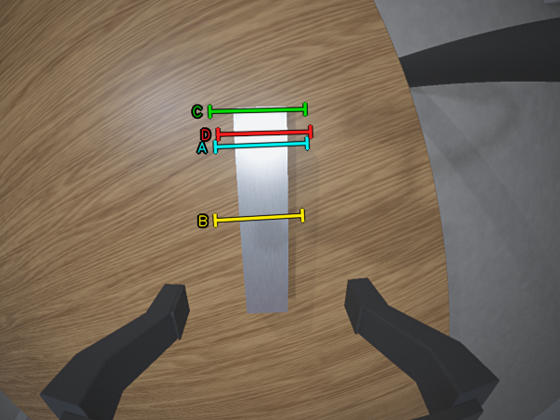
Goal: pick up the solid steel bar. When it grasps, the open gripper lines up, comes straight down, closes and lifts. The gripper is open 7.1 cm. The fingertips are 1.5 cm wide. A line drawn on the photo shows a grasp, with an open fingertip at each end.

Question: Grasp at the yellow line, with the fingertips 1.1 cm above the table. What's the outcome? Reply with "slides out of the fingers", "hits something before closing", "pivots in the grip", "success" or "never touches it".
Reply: success
